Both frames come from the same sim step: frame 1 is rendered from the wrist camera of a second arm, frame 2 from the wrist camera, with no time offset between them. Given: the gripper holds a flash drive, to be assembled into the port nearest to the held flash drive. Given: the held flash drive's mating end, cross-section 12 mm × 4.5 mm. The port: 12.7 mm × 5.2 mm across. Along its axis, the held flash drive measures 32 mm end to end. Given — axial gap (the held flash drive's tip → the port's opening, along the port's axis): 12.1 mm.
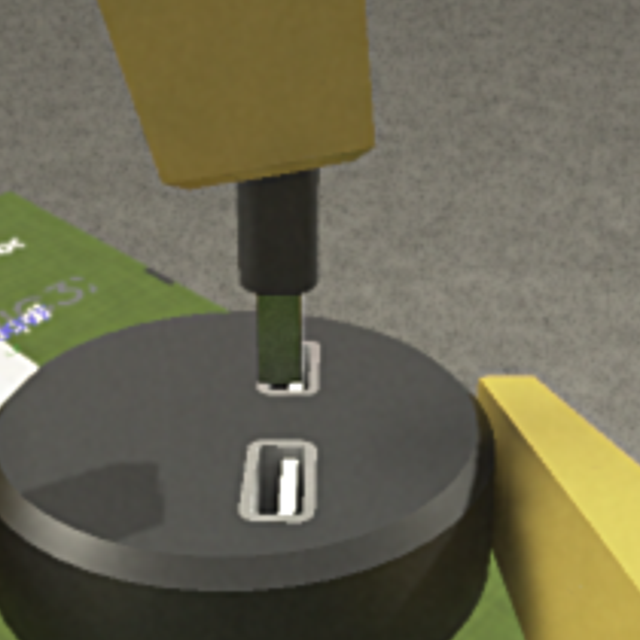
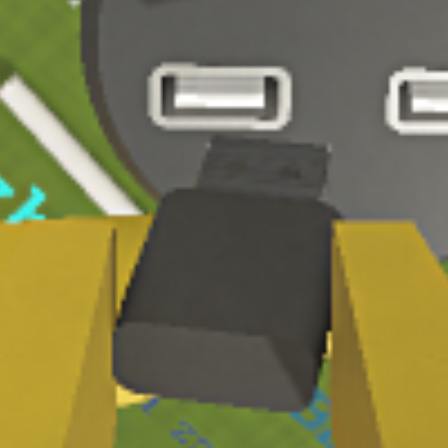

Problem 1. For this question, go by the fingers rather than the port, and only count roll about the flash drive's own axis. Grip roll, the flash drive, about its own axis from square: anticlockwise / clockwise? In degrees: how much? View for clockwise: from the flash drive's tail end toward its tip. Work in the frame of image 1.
0 deg
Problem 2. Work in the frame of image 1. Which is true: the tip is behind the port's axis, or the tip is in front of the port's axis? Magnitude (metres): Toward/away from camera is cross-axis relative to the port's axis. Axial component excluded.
0.0052 m behind
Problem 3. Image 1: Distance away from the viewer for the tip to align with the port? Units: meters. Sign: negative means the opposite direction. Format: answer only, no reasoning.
-0.0052
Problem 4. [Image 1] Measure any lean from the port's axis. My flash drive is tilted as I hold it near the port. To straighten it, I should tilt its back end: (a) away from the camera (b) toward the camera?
a
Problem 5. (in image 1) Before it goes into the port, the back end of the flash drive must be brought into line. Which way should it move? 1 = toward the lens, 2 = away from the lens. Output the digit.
2
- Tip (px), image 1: [281, 349]
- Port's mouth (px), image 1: [279, 478]
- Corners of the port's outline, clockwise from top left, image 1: [258, 445], [306, 446], [303, 515], [249, 514]
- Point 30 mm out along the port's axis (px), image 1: [275, 203]
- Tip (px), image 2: [271, 158]
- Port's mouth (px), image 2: [220, 97]
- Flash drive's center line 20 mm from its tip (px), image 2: [237, 277]
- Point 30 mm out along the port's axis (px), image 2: [218, 261]
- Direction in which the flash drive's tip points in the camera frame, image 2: [0.18, -0.38, 0.91]
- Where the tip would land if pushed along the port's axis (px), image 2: [268, 99]
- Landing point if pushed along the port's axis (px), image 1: [283, 452]
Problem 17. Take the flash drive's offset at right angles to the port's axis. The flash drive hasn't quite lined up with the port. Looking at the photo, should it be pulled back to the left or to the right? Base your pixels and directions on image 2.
It should be pulled back to the left.
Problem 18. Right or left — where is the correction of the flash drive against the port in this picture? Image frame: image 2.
Left
